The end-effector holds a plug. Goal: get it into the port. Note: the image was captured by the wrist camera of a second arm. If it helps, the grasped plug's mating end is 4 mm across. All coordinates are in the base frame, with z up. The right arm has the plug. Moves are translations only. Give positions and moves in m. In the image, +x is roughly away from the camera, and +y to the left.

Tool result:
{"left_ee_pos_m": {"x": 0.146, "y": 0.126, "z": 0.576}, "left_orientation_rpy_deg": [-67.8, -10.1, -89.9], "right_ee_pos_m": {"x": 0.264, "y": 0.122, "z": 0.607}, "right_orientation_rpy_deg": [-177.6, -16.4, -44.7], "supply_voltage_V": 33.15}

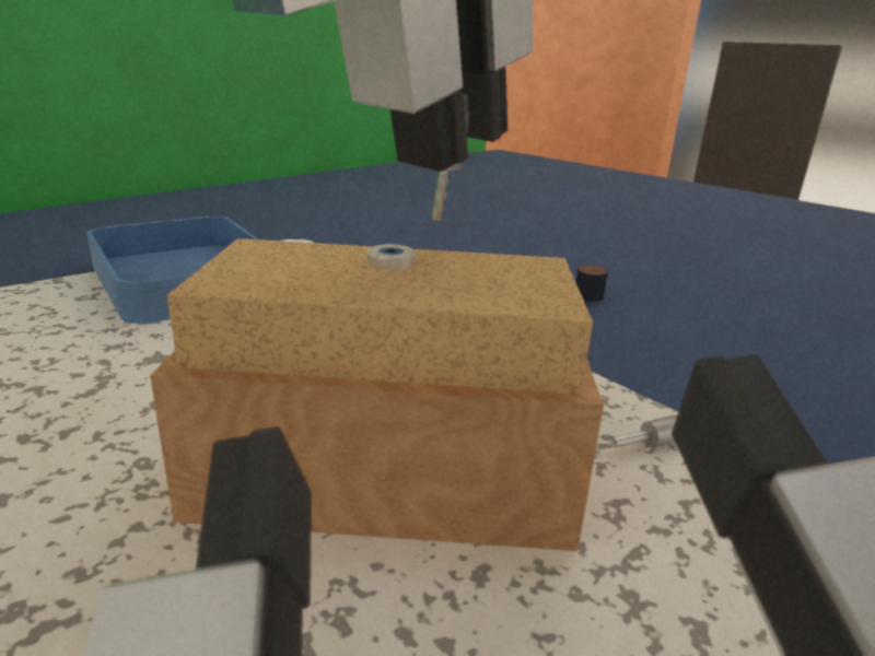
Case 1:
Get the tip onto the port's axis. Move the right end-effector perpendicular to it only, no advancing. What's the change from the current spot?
{"x": -0.010, "y": 0.015, "z": 0.000}
